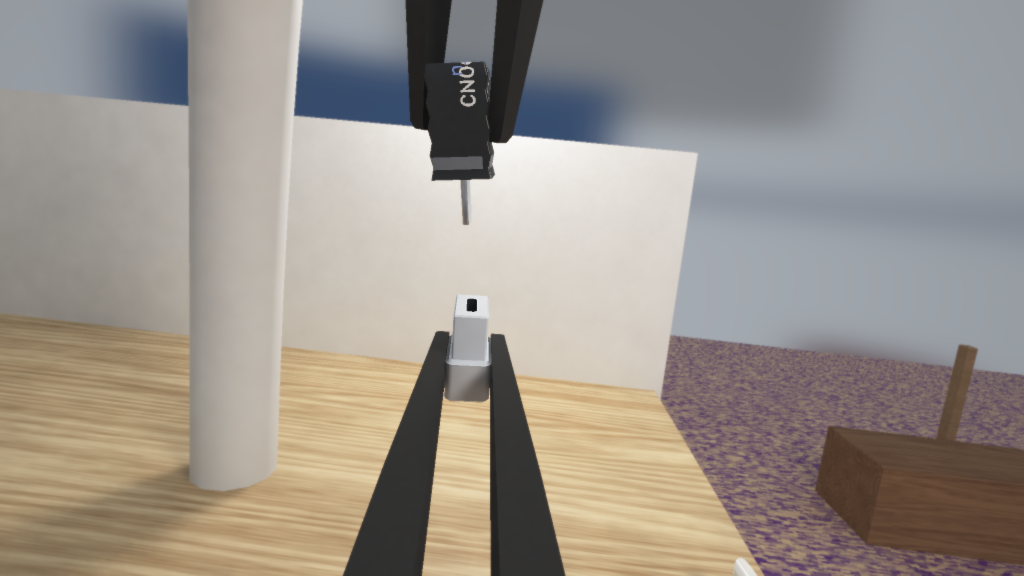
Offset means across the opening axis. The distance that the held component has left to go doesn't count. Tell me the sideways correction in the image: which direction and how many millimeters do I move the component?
Right, 2.3 mm

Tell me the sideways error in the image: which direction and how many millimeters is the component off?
Left, 2.3 mm

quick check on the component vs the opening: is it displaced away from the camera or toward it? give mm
away from the camera, 1.6 mm

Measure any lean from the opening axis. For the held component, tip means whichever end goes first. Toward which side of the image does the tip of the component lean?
Right

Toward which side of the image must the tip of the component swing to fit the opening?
Left

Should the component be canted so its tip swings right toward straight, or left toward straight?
Left

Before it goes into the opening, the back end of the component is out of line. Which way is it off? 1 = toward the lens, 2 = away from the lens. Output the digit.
2

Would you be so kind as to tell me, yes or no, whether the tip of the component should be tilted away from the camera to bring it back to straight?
Yes

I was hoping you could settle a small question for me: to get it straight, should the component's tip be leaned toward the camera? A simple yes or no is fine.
No
